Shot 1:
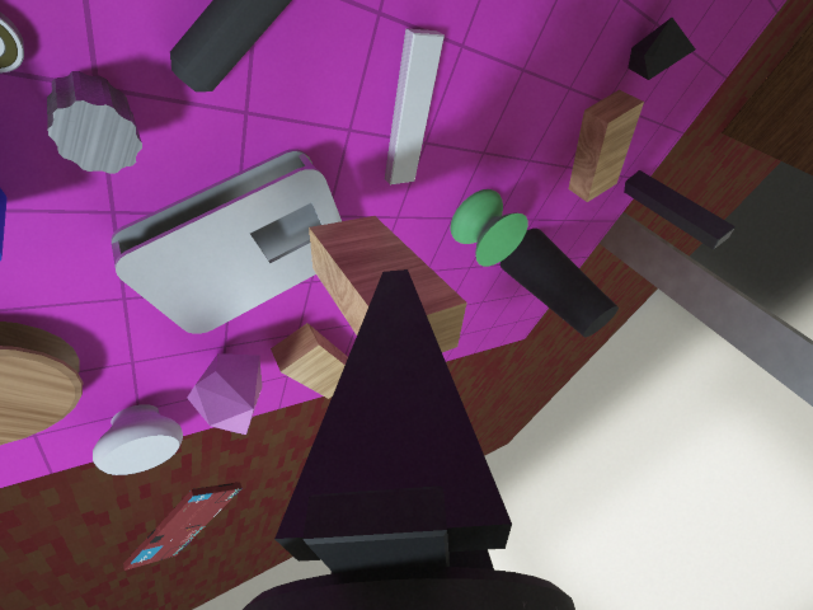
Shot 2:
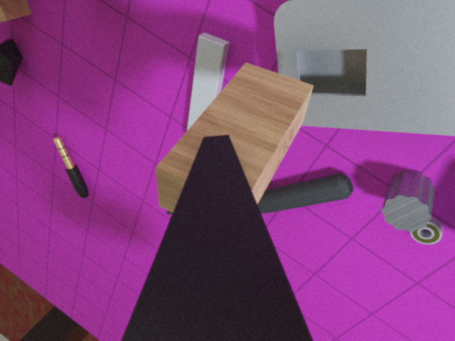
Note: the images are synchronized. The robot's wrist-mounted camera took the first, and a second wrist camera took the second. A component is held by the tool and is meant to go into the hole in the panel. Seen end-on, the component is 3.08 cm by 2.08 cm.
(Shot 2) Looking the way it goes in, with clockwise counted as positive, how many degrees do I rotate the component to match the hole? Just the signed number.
-20
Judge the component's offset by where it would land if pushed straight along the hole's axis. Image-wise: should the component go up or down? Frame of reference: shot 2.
Up
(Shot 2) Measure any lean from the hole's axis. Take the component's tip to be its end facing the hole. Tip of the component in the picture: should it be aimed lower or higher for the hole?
lower
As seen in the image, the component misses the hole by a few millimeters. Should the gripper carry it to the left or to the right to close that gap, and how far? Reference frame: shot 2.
To the right, 18.2 mm
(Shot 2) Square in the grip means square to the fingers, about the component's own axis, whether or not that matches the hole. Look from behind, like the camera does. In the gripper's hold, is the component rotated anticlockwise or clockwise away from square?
It's rotated clockwise by 11 degrees.
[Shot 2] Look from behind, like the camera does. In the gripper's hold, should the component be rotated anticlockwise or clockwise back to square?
It should be rotated anticlockwise by 11 degrees.
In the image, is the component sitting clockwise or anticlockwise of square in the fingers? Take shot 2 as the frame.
clockwise
